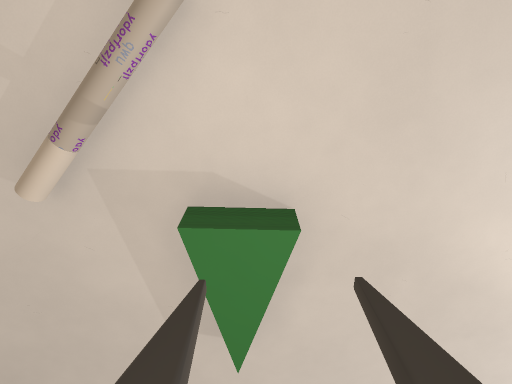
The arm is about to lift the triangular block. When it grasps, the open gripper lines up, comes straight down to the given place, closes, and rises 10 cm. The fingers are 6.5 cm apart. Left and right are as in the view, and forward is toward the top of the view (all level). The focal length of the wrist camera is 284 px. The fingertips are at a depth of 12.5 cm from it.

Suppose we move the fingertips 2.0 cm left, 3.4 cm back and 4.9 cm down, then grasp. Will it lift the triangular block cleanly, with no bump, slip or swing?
Yes.

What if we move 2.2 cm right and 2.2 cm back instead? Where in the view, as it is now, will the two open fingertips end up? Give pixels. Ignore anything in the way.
(256, 322) and (394, 320)

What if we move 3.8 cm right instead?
(292, 284) and (439, 281)

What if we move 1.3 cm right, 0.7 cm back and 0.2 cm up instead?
(237, 299) and (383, 297)

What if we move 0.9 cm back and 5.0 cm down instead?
(219, 240) and (325, 238)

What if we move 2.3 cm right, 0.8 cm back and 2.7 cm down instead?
(258, 262) and (379, 259)

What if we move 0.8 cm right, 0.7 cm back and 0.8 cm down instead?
(227, 284) and (363, 282)
